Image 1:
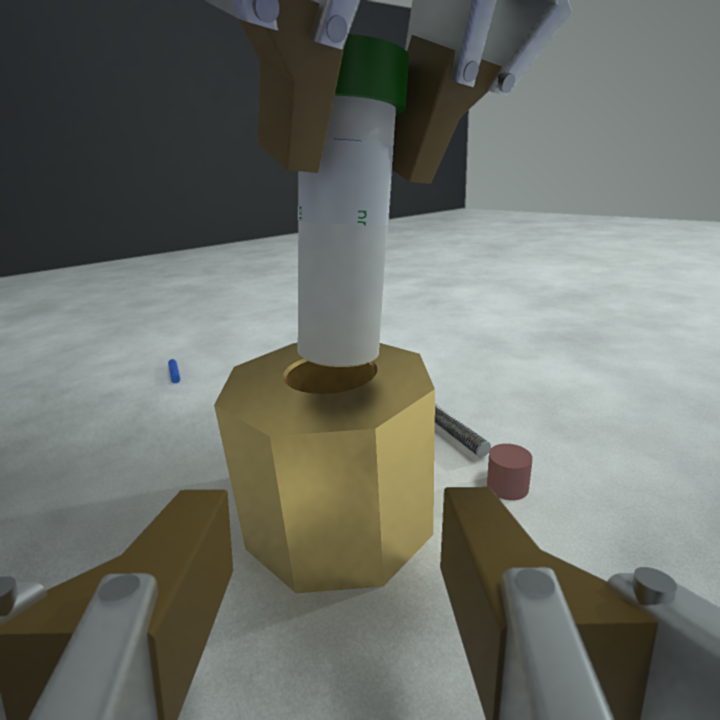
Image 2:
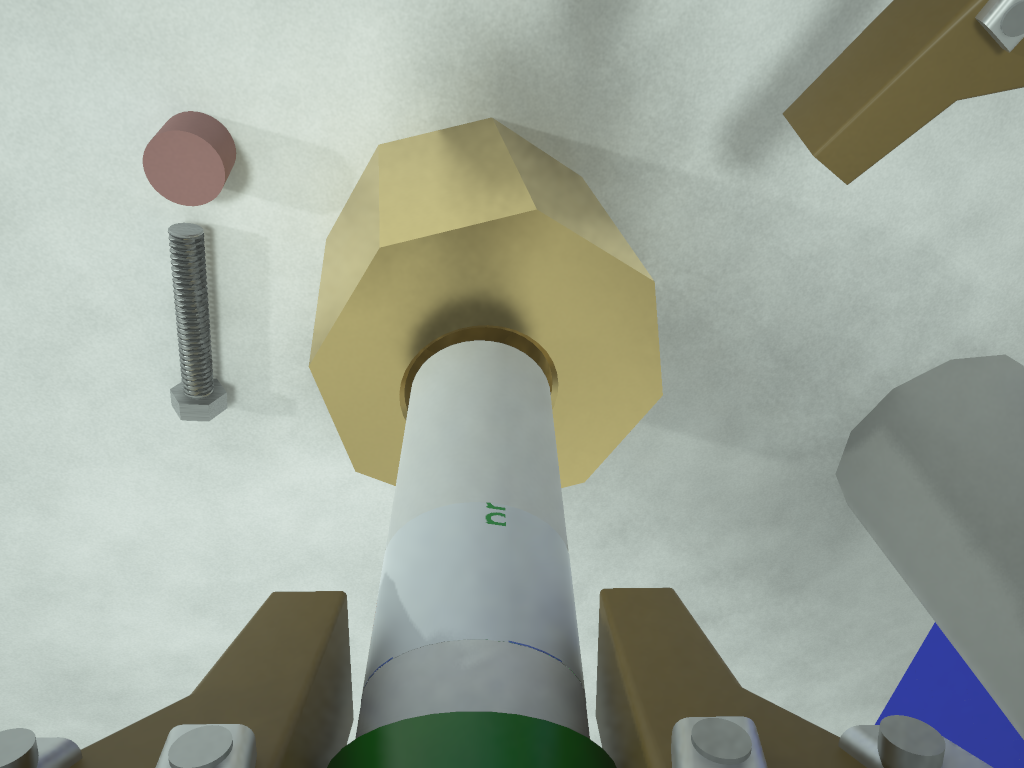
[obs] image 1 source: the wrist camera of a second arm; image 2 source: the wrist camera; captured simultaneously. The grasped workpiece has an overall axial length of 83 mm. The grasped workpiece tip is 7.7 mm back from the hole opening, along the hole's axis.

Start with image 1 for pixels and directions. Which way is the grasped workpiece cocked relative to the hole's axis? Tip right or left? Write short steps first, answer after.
Tip at (338, 354)
50 mm back along its center line: (344, 189)
If it were straight, that would be at (324, 190)
The difference has a component of 20.3 px right
At about 3.53 px/mm, that's 20.3 / 3.53 = 5.8 mm
Its rear end leans asin(5.8 / 50) = 7° that way, so its tip points left
=> left
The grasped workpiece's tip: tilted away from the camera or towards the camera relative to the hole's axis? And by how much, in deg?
towards, 4°
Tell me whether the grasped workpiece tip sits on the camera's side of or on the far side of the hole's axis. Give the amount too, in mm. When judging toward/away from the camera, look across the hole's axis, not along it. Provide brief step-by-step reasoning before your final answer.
Image 1: tip at (338, 354), hole at (330, 371)
Image 2: tip at (480, 396), hole at (480, 394)
Let g be the gap along the axis, d the offset away from image 1's camera, and s the offset to the right in image 1
s ≈ 3.2 mm
In image 1 it looks 5.3 mm out along the axis: 0.91 g + 0.42 d = 5.3
In image 2 it looks 0.1 mm across the axis (right is positive): -0.63 d - 0.77 s = 0.1
Solving: g = 7.7 mm, d = -4.1 mm
=> camera's side, 4.1 mm
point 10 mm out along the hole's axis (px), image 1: (327, 344)
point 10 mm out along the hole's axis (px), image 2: (486, 425)
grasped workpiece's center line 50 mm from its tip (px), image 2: (476, 623)
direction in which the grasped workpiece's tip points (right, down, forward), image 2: [-0.02, -0.58, 0.82]
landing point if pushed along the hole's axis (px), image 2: (476, 374)
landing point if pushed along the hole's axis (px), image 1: (340, 375)
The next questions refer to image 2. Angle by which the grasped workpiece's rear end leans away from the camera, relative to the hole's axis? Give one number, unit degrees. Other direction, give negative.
-1
